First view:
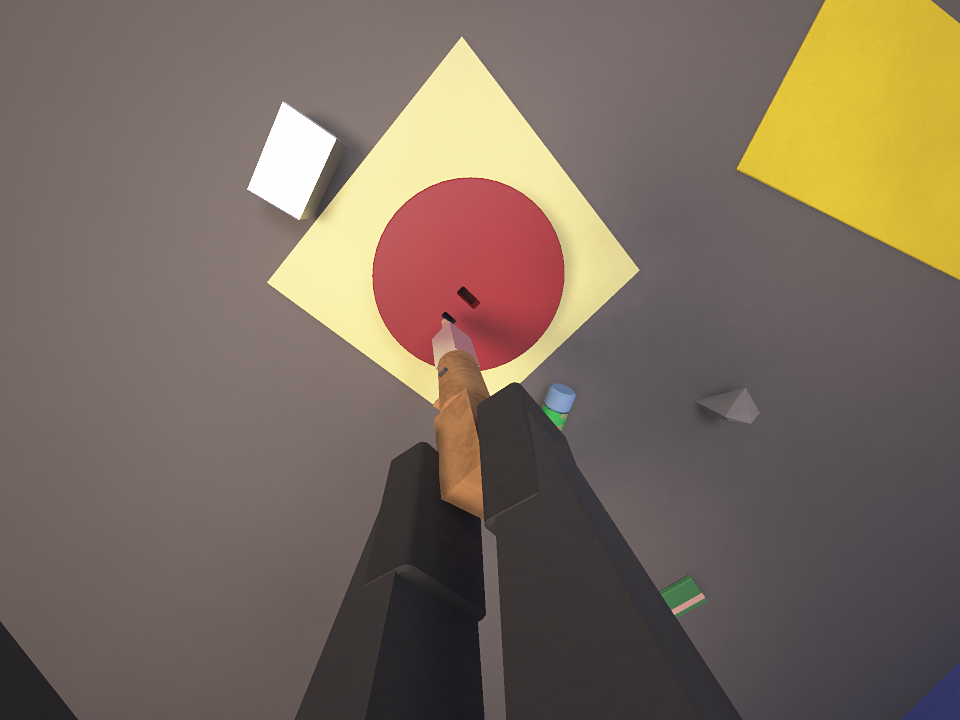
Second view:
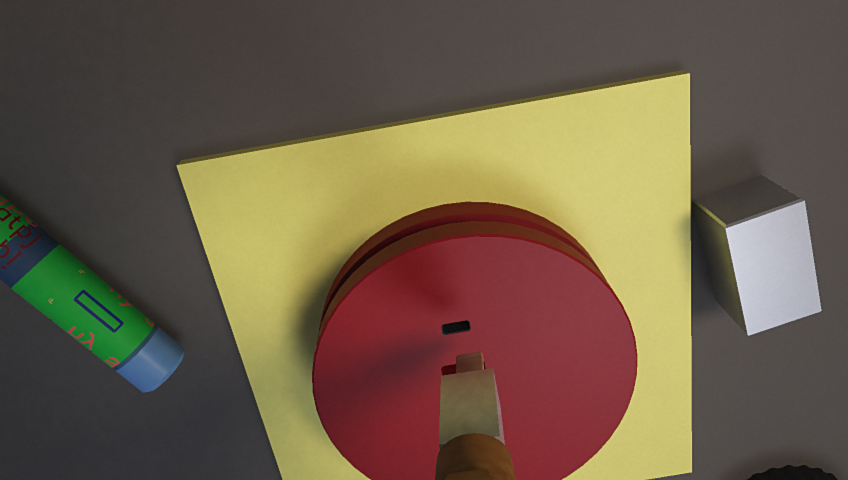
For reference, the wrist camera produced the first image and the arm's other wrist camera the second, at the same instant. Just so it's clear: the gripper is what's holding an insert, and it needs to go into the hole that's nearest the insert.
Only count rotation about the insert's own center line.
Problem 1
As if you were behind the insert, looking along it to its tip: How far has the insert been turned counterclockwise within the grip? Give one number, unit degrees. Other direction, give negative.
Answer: 9
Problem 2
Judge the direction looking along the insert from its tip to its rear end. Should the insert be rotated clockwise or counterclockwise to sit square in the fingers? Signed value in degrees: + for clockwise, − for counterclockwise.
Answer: -9
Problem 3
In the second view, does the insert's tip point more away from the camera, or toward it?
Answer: Away
